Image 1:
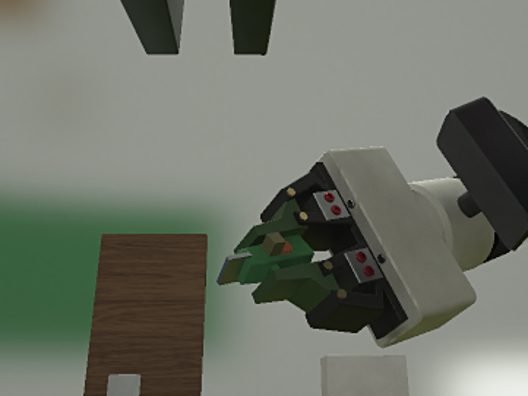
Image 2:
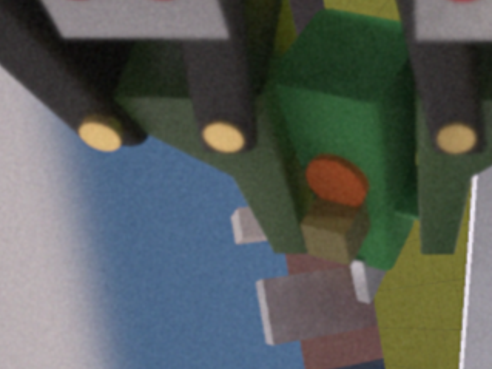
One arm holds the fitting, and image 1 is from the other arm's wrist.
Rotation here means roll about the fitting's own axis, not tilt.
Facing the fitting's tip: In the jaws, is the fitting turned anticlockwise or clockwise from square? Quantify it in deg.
anticlockwise, 18.7 deg
